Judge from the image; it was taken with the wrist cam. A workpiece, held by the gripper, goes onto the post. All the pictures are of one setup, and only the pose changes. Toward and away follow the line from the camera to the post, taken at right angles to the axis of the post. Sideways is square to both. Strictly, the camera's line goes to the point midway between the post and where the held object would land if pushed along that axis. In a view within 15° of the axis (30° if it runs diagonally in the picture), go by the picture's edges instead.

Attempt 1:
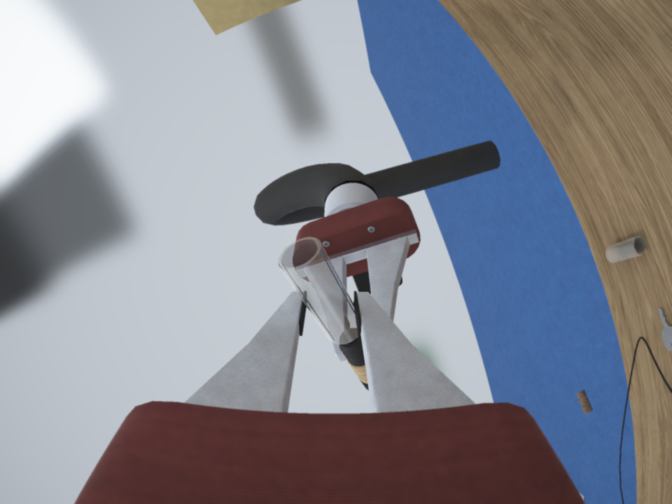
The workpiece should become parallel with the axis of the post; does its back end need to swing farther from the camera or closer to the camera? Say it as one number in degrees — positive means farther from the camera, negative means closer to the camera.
0
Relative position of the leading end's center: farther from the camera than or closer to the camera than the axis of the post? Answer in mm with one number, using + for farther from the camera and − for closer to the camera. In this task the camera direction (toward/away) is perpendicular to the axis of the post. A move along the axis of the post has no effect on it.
-0.2

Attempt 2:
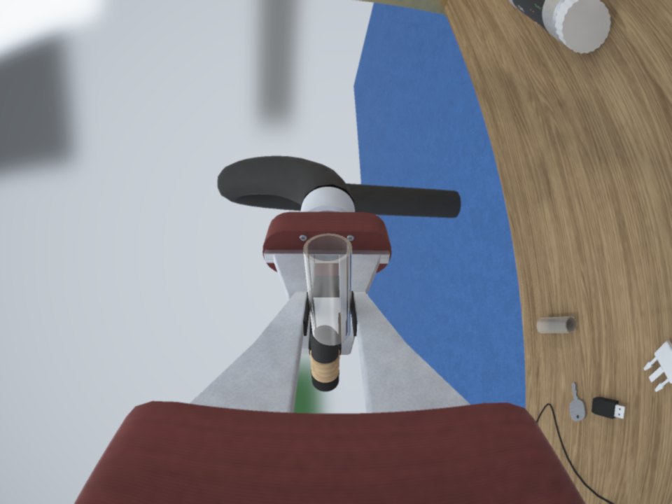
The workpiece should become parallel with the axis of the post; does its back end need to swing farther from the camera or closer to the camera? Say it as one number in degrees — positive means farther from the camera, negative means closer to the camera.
1
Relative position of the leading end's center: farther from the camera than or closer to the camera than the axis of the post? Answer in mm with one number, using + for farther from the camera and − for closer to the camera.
-4.3

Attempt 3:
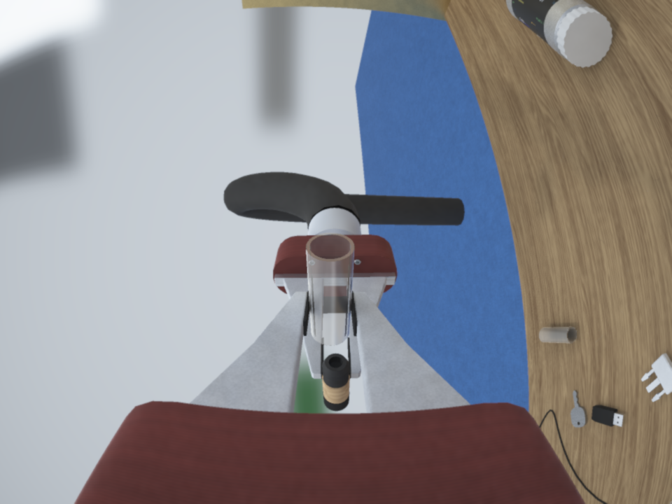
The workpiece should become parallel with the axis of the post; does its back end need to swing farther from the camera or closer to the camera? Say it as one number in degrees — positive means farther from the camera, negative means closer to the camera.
0
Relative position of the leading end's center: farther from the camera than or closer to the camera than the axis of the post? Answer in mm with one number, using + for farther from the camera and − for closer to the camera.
-0.7

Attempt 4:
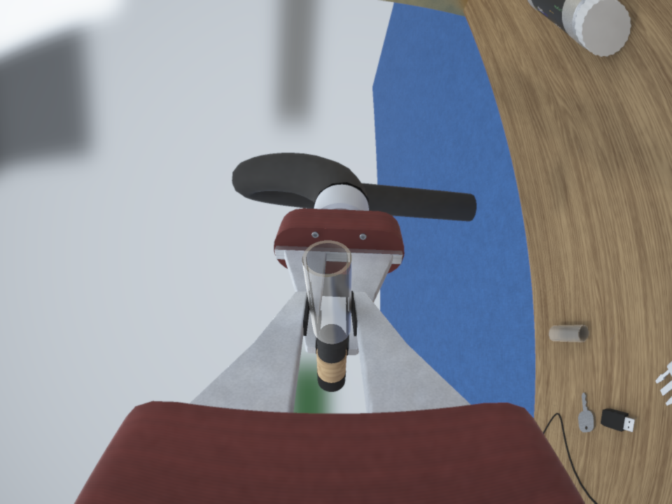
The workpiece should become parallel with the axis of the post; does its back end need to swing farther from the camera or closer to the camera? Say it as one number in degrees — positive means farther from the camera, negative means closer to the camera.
9
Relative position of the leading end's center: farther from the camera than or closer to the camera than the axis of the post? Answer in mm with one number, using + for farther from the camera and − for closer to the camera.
0.0

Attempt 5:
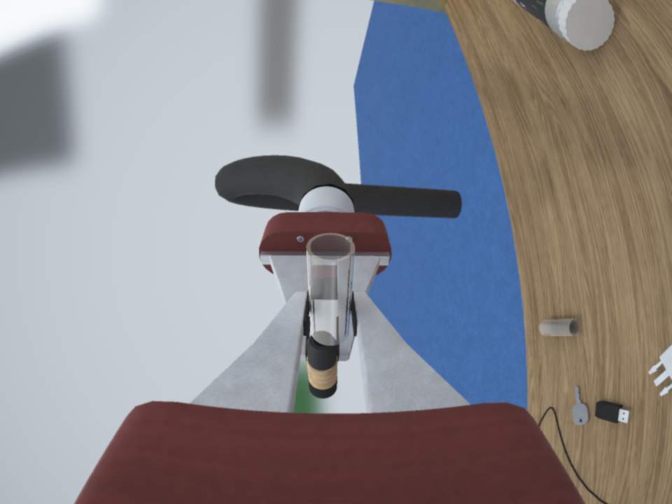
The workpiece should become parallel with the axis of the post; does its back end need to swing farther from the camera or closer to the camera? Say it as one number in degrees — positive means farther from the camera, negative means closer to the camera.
0
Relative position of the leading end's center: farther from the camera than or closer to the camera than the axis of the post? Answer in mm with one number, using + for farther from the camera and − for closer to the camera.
1.9
